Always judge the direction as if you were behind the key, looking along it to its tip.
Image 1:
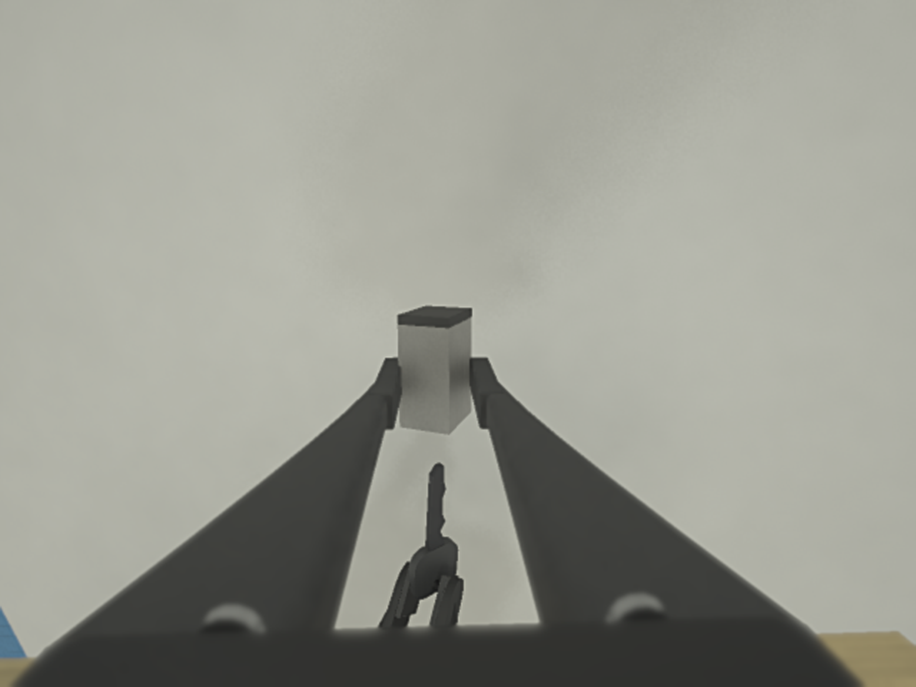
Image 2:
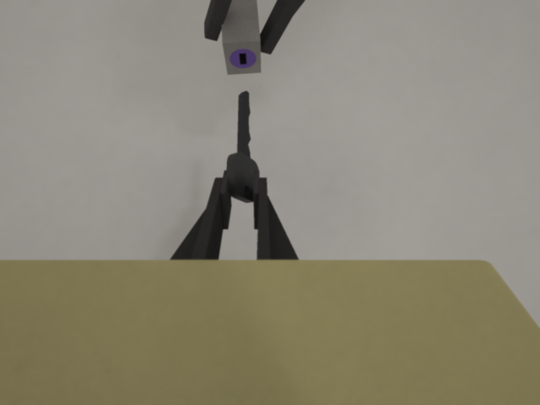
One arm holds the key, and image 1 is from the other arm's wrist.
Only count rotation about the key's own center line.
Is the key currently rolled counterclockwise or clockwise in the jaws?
Counterclockwise
